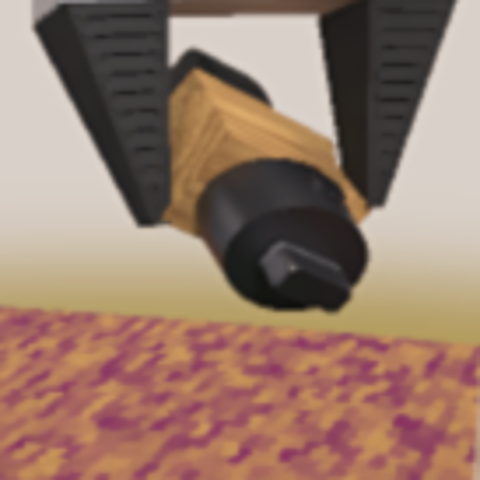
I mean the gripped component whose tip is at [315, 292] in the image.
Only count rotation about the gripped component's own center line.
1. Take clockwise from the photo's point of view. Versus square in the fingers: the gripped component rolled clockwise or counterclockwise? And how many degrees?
Clockwise, 30°

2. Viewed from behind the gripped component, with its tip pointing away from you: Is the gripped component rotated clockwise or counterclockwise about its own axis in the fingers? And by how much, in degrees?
Counterclockwise, 30°
